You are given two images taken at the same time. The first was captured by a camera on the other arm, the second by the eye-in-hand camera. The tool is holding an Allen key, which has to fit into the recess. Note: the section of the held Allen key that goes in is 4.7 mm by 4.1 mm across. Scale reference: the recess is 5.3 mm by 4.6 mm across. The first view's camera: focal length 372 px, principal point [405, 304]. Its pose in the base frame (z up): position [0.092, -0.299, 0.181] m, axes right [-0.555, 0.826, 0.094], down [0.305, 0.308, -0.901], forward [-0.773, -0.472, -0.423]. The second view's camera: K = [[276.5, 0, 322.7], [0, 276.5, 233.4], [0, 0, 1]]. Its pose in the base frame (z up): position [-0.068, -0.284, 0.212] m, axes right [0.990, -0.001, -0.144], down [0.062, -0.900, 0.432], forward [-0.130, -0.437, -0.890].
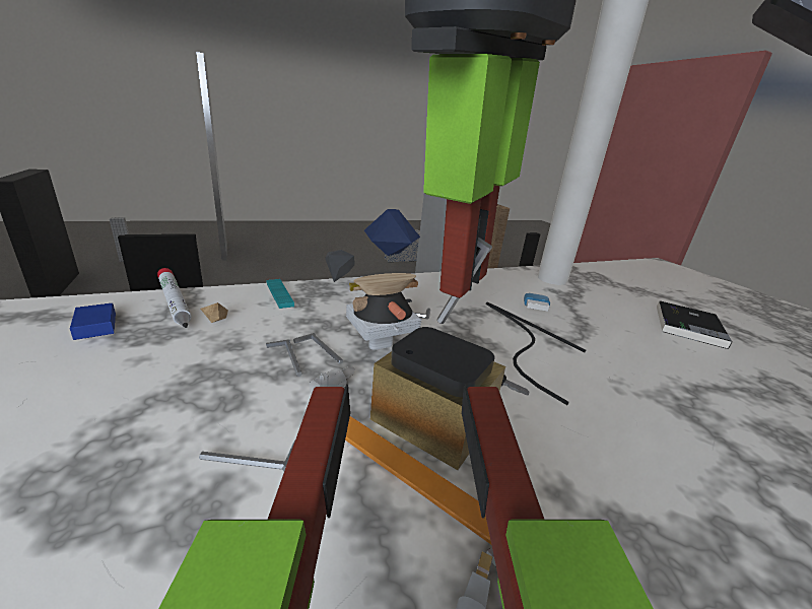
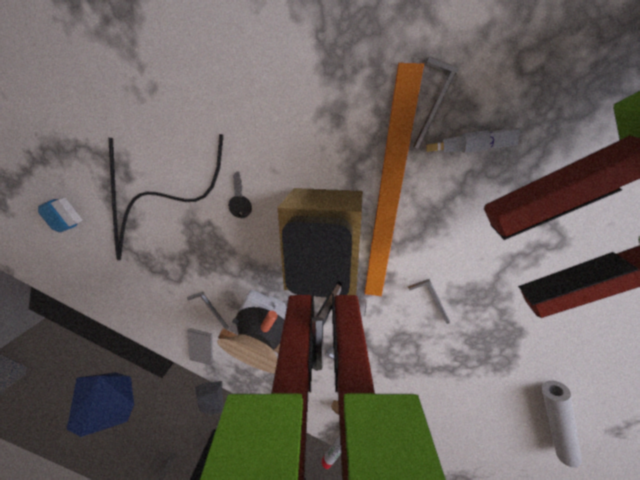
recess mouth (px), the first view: [409, 352]
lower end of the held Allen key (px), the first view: [440, 321]
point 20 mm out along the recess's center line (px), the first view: [412, 324]
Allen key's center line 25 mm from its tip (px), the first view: [461, 286]
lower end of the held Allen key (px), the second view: [337, 288]
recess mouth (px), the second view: [339, 283]
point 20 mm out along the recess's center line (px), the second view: [336, 302]
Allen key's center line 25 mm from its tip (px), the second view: [329, 303]
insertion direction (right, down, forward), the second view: [0.14, -0.43, 0.89]
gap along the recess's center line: 29.0 mm
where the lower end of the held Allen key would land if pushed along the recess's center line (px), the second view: [341, 261]
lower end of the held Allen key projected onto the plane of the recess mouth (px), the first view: [433, 364]
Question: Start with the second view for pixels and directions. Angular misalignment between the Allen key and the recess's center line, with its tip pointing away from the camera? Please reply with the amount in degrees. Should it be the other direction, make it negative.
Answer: 20
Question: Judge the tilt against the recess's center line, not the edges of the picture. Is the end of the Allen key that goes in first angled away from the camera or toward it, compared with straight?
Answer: away
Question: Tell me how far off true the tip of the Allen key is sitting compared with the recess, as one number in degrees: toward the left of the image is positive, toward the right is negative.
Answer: -6°
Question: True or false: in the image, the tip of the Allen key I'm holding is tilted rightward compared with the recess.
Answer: True
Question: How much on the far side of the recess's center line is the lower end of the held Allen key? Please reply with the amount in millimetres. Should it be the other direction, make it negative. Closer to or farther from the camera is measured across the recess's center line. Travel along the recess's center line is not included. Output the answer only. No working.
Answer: -18.2
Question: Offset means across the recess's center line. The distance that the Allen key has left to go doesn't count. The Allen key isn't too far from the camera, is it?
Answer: No, it isn't.
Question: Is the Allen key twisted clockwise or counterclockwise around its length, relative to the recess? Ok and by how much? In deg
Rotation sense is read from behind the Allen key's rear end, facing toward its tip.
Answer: Hard to tell from this view: somewhere between 23° clockwise and 13° counterclockwise. A closer look or another angle would help.
